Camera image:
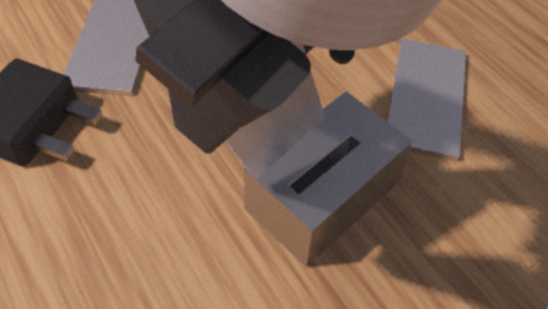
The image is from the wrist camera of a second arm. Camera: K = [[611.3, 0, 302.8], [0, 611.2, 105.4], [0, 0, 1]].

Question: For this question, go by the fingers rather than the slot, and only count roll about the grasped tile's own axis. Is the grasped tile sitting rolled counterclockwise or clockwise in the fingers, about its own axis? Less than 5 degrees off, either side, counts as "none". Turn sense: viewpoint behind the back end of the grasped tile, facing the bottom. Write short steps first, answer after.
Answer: Across its bottom, its midline runs from [252, 176] to [321, 113]
Square in the fingers, that would run from [260, 182] to [313, 107]
So it's rolled about 13° clockwise
=> clockwise

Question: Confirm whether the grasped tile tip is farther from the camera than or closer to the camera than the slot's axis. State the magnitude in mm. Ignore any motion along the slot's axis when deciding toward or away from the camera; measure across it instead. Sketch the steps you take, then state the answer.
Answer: Bottom at [287, 144], slot at [326, 162]
Gap along the axis ≈ 16.6 mm
Pushed straight in, it lands at [285, 168]
Its miss has a component of 10.9 px closer to the camera
Scale that way ≈ 2.06 px/mm
Offset = 10.9 / 2.06 = 5.3 mm
=> closer, 5.3 mm

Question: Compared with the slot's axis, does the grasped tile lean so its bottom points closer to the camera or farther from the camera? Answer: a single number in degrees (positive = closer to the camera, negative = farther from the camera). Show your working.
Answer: Bottom at [287, 144]
30 mm back along its center line: [271, 113]
If it were straight, that would be at [291, 91]
The difference has a component of 20.0 px closer to the camera
At about 2.26 px/mm, that's 20.0 / 2.26 = 8.8 mm
Its back end leans asin(8.8 / 30) = 17° that way, so its bottom points farther from the camera
=> -17

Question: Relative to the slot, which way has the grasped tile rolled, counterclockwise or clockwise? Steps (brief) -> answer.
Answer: Across its bottom, its midline runs from [252, 176] to [321, 113]
Matched to the slot, that would run from [254, 178] to [319, 111]
So it's rolled about 4° clockwise
=> clockwise

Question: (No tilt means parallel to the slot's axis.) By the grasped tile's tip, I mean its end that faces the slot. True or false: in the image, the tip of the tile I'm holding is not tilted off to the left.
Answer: True

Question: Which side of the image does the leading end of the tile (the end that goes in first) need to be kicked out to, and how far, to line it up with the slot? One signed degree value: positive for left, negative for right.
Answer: 11°

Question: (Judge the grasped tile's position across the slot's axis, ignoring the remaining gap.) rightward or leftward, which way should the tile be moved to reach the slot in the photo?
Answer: rightward

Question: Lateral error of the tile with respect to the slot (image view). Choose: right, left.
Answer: Left
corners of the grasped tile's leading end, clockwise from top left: [249, 172], [317, 109], [325, 116], [256, 180]
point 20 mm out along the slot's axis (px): [331, 132]
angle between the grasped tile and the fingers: 26 degrees
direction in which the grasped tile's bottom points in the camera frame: [0.15, 0.40, 0.90]
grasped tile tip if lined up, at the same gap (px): [330, 138]
